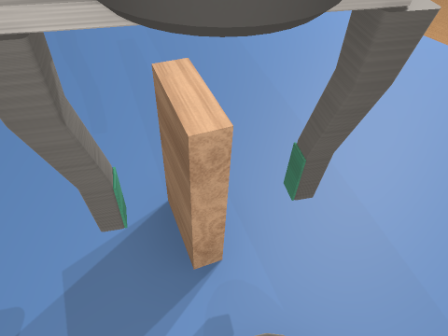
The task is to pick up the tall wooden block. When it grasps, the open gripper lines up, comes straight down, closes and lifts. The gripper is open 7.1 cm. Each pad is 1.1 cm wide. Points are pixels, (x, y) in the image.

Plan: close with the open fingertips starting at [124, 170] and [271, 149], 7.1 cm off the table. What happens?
It's held firmly, and lifts cleanly.
